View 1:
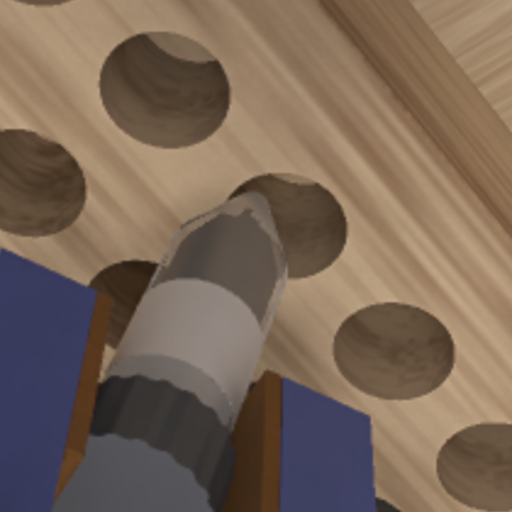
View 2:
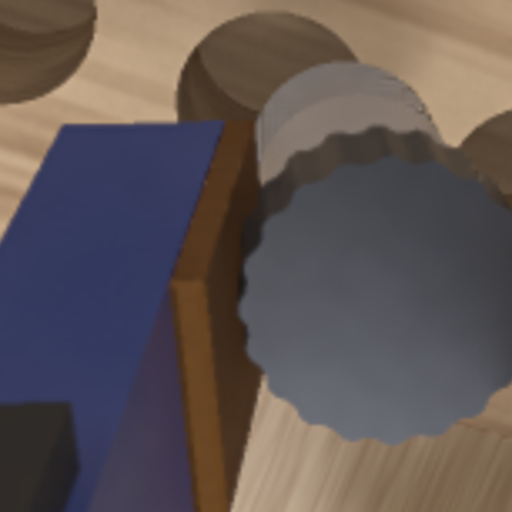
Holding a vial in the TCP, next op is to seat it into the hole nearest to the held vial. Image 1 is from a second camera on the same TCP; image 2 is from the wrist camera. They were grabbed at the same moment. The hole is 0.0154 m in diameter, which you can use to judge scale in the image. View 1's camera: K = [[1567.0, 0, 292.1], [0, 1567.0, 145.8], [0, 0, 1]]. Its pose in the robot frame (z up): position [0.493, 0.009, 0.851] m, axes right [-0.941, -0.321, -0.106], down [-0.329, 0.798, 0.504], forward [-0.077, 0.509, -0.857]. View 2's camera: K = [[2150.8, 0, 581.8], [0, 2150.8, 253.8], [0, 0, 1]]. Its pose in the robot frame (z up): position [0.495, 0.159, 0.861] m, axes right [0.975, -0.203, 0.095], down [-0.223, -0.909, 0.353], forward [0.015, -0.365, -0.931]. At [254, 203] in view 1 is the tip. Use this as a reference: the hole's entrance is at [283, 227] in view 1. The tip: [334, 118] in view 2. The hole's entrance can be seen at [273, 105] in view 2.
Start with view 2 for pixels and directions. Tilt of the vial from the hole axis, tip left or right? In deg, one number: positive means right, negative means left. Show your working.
Tip at [334, 118]
50 mm back along its center line: [390, 300]
If it were straight, that would be at [323, 371]
The difference has a component of 60.1 px right
At about 17.34 px/mm, that's 60.1 / 17.34 = 3.5 mm
Its back end leans asin(3.5 / 50) = 4° that way, so its tip points left
=> -4
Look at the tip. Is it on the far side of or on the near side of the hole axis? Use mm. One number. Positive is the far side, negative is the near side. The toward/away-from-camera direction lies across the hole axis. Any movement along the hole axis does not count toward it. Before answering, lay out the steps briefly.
View 2: tip at [334, 118], hole at [273, 105]
View 1: tip at [254, 203], hole at [283, 227]
Let g be the gap along the axis, d the offset away from view 2's camera, and s the offset to the right in view 2
s ≈ 4.9 mm
In view 2 it looks 0.3 mm out along the axis: 0.29 g + 0.96 d - 0.05 s = 0.3
In view 1 it looks -2.1 mm out along the axis: 0.56 g - 0.73 d - 0.39 s = -2.1
Solving: g = 0.3 mm, d = 0.5 mm
=> 0.5
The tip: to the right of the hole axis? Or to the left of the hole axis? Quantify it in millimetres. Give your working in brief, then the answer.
Tip at [334, 118], hole at [273, 105]
Gap along the axis ≈ 0.4 mm
Pushed straight in, it lands at [334, 116]
Its miss has a component of 61.6 px right
Scale that way ≈ 12.66 px/mm
Offset = 61.6 / 12.66 = 4.9 mm
=> 4.9 mm right
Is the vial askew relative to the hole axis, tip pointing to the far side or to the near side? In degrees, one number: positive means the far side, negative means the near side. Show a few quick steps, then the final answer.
Tip at [334, 118]
50 mm back along its center line: [390, 300]
If it were straight, that would be at [323, 371]
The difference has a component of 74.0 px to the near side
At about 15.93 px/mm, that's 74.0 / 15.93 = 4.6 mm
Its back end leans asin(4.6 / 50) = 5° that way, so its tip points to the far side
=> 5
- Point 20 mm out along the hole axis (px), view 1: [263, 327]
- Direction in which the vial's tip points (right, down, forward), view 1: [0.22, -0.52, 0.83]
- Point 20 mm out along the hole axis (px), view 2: [262, 186]
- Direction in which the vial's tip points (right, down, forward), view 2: [-0.17, -0.27, 0.95]
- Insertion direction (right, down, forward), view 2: [-0.09, -0.35, 0.93]
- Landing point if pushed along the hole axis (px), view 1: [254, 201]
